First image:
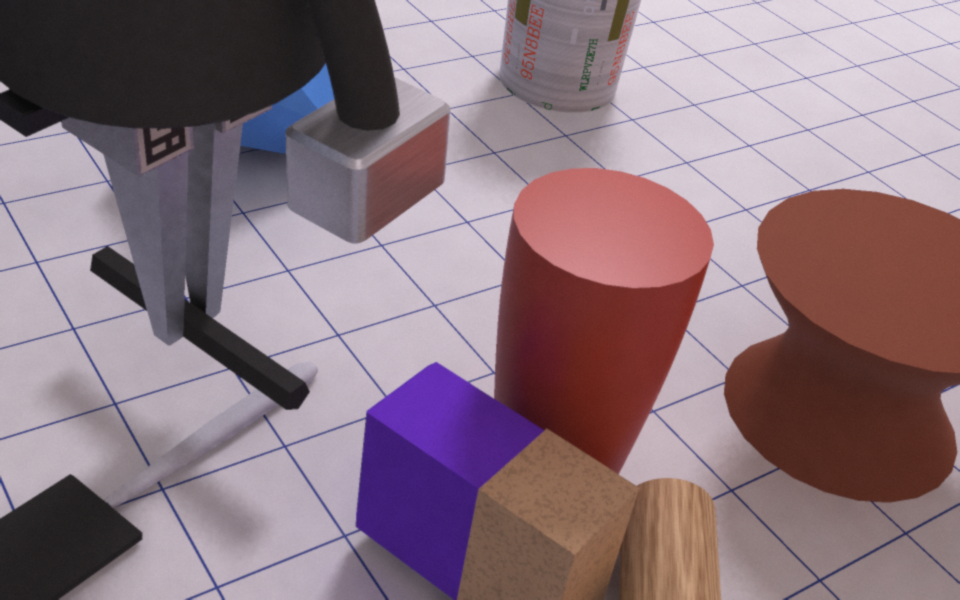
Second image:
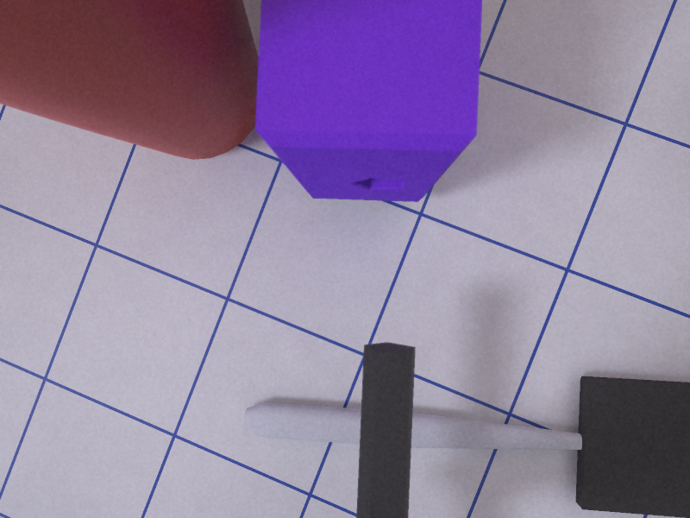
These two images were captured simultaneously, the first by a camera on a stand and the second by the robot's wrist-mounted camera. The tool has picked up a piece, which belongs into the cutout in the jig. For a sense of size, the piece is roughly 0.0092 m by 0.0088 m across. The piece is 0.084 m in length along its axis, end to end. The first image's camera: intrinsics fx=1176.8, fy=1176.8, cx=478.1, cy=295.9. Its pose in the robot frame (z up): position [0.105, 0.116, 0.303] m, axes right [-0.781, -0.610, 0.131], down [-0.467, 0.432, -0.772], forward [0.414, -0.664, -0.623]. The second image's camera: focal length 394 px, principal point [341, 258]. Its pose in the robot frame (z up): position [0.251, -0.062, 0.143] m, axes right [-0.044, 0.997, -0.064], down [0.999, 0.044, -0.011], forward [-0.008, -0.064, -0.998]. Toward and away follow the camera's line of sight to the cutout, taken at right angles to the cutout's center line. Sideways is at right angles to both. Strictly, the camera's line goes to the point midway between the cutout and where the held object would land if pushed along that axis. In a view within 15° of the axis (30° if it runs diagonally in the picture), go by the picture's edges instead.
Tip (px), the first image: [298, 397]
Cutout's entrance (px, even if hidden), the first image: [383, 453]
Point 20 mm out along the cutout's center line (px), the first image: [329, 415]
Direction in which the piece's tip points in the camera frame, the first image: [0.78, 0.47, -0.41]
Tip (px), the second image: [390, 347]
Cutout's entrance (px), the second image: [379, 184]
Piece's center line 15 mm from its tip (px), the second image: [387, 433]
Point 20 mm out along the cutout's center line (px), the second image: [374, 293]
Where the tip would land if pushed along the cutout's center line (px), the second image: [398, 182]
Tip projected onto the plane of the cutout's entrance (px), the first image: [376, 452]
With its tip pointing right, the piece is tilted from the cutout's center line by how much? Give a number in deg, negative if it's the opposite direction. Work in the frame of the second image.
0
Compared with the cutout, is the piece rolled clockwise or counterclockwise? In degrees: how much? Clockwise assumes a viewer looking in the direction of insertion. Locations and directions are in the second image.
14 degrees counterclockwise
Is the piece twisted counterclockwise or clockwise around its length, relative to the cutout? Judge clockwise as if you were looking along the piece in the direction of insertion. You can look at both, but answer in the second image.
Counterclockwise
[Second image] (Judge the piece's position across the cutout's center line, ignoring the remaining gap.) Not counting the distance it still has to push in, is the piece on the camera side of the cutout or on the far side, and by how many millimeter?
On the camera side, 2.6 mm.
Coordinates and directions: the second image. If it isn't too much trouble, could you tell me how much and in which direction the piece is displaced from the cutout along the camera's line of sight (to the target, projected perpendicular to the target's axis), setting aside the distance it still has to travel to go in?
2.6 mm toward the camera
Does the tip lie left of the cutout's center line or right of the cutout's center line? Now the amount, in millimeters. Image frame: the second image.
3.3 mm right
